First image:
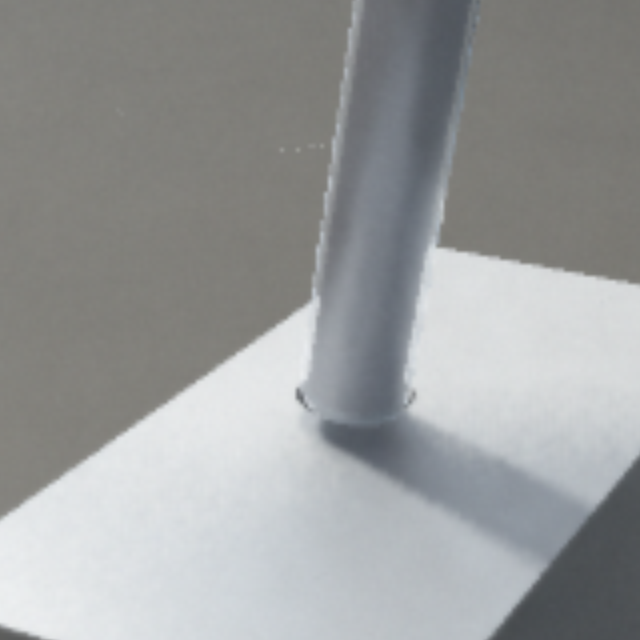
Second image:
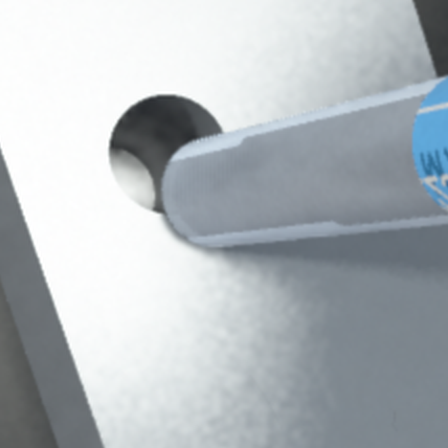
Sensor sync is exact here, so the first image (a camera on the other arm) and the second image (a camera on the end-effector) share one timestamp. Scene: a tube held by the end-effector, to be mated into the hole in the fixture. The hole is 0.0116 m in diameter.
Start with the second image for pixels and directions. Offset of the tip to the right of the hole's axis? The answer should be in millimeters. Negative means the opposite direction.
3.5
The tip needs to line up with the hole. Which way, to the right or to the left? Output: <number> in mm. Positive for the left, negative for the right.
3.5
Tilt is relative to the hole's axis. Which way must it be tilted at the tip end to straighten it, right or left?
right
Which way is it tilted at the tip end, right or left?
left
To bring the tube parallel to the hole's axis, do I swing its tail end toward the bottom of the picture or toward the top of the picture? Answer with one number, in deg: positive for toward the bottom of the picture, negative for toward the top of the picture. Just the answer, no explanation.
-1
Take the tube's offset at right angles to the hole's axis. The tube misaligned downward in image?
Yes
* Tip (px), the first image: [352, 397]
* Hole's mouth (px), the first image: [355, 393]
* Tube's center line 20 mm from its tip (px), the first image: [383, 210]
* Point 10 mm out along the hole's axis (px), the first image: [356, 297]
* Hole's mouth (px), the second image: [169, 154]
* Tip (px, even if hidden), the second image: [209, 193]
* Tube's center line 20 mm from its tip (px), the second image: [298, 177]
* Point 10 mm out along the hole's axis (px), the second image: [187, 142]
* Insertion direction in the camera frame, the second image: [-0.32, 0.01, 0.95]
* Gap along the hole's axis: 2.0 mm
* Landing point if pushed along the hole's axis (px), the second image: [205, 195]
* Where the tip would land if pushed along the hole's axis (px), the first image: [352, 417]
